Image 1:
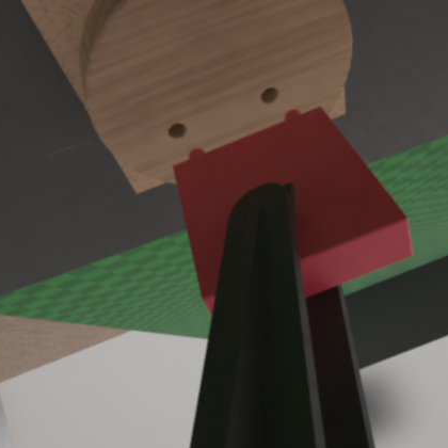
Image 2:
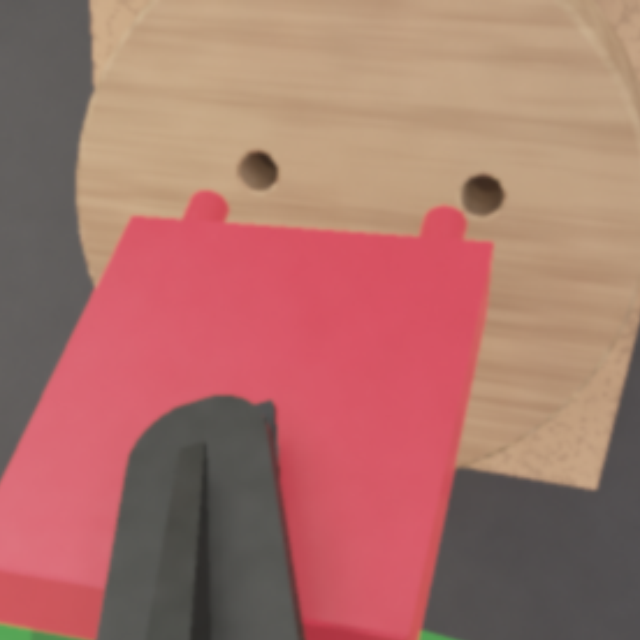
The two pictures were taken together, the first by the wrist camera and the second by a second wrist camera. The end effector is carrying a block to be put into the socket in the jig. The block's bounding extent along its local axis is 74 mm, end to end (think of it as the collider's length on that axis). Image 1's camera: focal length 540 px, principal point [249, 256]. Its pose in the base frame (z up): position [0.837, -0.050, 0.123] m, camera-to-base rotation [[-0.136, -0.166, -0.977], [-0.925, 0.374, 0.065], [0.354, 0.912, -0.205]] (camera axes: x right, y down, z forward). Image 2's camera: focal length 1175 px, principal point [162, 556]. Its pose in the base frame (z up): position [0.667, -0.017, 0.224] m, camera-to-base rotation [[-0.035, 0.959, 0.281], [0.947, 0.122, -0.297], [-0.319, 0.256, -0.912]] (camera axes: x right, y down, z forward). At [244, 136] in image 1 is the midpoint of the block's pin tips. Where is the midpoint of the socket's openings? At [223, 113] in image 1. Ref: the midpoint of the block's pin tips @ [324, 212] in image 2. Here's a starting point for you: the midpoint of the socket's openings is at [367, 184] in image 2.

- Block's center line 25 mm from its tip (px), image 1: [261, 173]
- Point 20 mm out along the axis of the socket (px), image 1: [240, 152]
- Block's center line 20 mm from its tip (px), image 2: [292, 304]
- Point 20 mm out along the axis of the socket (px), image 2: [337, 233]
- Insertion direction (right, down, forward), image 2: [0.34, -0.58, 0.74]
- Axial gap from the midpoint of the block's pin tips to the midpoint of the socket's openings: 13.7 mm
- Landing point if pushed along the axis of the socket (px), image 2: [345, 180]
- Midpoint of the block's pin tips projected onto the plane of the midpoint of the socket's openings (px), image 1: [232, 110]

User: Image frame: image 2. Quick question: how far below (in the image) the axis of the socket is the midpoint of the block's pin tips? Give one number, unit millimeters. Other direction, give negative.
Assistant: -0.2

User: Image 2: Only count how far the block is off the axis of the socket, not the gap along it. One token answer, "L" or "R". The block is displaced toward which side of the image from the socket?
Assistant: L

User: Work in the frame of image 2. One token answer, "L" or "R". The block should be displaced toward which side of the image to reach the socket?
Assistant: R

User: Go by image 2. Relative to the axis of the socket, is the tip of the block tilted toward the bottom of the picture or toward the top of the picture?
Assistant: Up

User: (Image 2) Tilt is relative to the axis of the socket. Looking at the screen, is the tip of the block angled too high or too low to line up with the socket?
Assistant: Too high

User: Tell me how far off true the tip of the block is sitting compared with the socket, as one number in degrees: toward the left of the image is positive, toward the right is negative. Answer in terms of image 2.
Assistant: 1.9°

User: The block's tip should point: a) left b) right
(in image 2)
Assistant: b

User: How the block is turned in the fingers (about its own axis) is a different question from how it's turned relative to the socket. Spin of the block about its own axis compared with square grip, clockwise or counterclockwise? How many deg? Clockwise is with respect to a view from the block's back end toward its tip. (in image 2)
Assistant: Clockwise, 16.2°

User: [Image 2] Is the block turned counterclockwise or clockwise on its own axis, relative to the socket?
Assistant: Counterclockwise

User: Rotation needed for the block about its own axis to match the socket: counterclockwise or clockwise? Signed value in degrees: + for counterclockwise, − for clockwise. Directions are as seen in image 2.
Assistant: -2.3
